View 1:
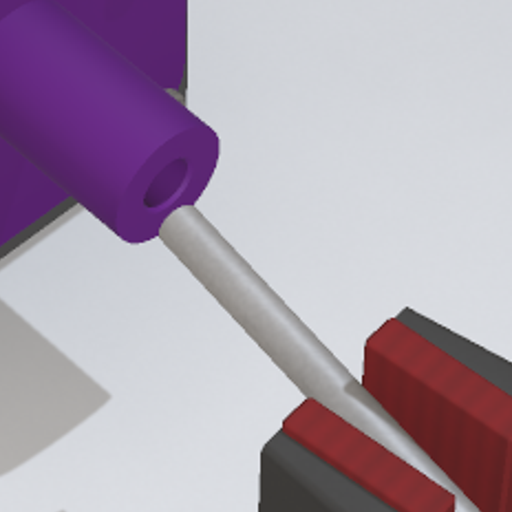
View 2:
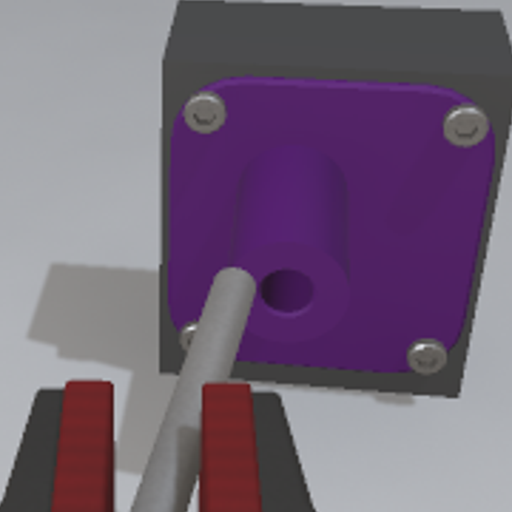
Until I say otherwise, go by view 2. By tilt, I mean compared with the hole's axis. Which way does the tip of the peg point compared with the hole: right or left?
Right
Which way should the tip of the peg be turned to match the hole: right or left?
Left
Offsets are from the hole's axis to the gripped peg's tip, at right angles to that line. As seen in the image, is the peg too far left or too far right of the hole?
Too far left
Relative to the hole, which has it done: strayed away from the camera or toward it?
toward
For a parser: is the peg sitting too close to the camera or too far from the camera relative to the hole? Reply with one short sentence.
It is too close to the camera.
